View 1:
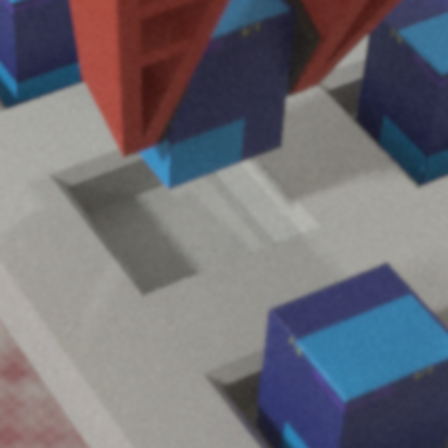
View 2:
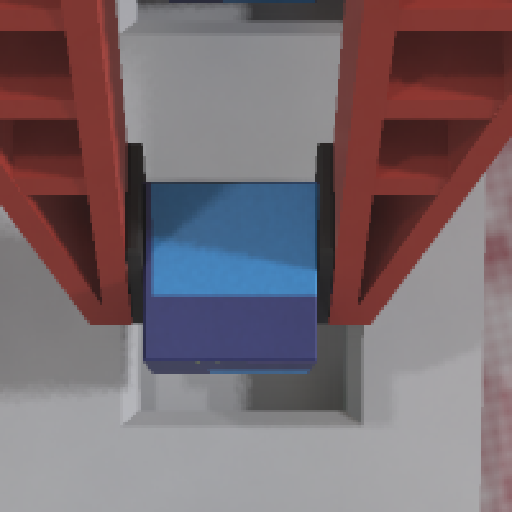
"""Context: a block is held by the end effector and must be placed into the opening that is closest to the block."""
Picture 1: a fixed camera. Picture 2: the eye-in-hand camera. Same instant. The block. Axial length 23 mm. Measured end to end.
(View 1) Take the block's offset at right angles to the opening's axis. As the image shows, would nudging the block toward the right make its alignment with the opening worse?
Yes
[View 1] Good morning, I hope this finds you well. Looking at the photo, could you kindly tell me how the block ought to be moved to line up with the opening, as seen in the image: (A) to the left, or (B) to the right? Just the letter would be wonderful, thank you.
A
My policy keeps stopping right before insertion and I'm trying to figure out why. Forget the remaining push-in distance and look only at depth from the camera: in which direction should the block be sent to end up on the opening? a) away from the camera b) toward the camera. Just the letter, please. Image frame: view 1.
b
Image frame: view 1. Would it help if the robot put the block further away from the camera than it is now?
No
